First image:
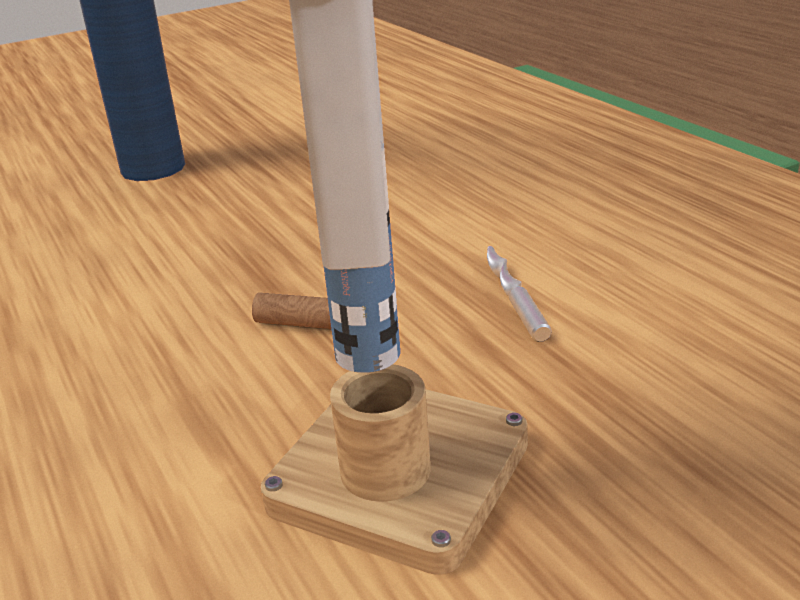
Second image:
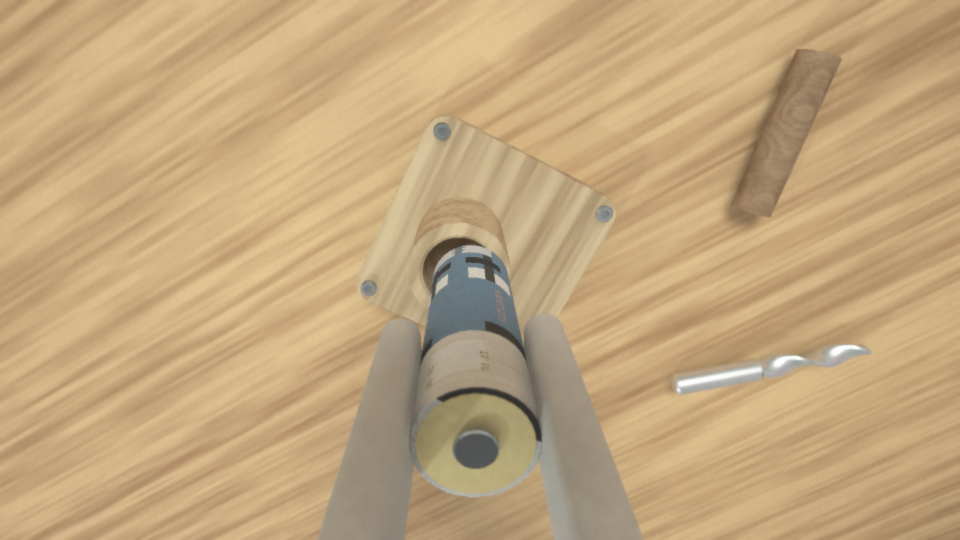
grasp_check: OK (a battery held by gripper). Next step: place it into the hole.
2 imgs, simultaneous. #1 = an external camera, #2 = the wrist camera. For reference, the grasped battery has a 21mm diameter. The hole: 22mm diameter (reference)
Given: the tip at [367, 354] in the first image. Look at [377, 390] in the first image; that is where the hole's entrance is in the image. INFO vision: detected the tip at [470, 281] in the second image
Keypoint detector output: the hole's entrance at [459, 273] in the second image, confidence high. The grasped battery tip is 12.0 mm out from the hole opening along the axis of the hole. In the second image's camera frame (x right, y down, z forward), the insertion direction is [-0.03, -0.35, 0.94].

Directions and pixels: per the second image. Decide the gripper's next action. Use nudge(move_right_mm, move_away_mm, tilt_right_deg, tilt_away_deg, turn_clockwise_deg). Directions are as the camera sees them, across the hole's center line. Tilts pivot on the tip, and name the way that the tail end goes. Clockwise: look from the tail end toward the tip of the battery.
nudge(-3.3, 2.3, 0, 0, 0)
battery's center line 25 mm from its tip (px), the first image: [360, 286]
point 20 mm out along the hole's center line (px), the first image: [372, 338]
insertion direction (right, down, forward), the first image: [0.07, 0.86, 0.51]
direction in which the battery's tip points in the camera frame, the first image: [0.07, 0.86, 0.51]
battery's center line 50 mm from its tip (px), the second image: [473, 377]
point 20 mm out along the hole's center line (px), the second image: [458, 300]
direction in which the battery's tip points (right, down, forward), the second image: [-0.03, -0.35, 0.94]
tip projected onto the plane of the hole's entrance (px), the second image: [470, 266]
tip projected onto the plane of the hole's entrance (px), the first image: [370, 384]
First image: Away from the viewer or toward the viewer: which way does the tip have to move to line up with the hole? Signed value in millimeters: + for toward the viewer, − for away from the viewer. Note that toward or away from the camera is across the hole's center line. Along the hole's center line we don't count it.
3.5
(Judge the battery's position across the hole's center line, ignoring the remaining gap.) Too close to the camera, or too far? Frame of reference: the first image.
Too far.
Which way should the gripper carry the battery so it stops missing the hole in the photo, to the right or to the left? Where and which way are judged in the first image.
It should carry it to the right.
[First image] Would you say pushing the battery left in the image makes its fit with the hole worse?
Yes
